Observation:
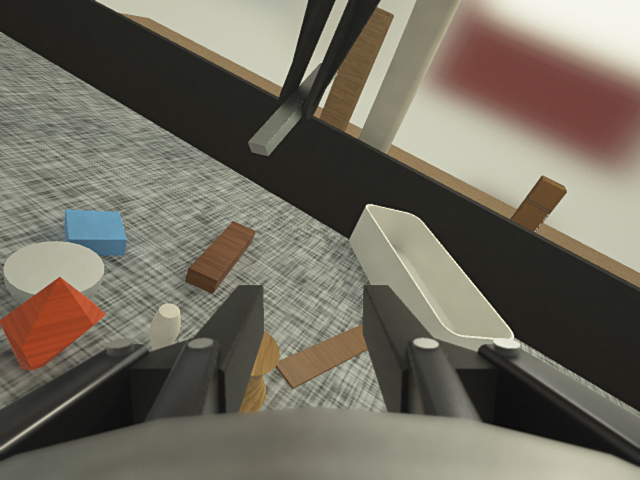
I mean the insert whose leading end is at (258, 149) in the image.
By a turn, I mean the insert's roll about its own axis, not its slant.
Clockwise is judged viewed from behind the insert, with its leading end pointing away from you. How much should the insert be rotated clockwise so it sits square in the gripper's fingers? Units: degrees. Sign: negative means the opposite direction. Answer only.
-21
